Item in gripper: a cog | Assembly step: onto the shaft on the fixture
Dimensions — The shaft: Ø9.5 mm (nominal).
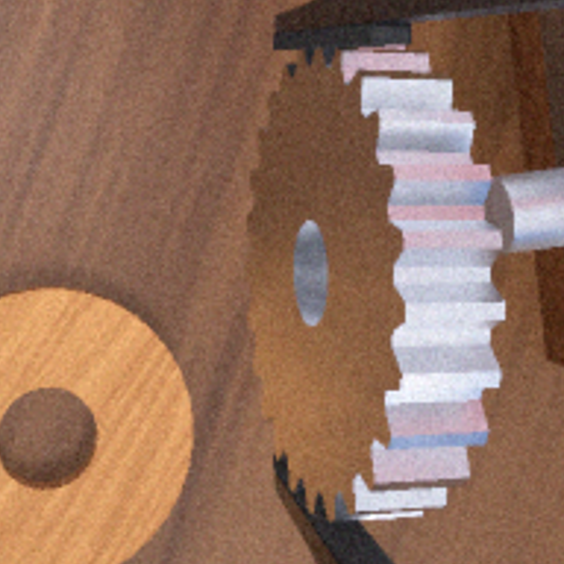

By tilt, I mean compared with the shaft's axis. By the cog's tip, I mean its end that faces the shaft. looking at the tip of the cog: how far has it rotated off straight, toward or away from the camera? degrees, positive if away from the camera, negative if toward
+4.9°
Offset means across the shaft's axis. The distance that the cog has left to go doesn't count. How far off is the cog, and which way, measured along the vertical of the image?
5.1 mm toward the bottom
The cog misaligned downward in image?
Yes
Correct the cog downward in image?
No
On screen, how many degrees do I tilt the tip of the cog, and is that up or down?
6.4°, up
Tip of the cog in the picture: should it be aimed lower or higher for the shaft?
higher
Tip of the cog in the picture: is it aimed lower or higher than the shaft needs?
lower
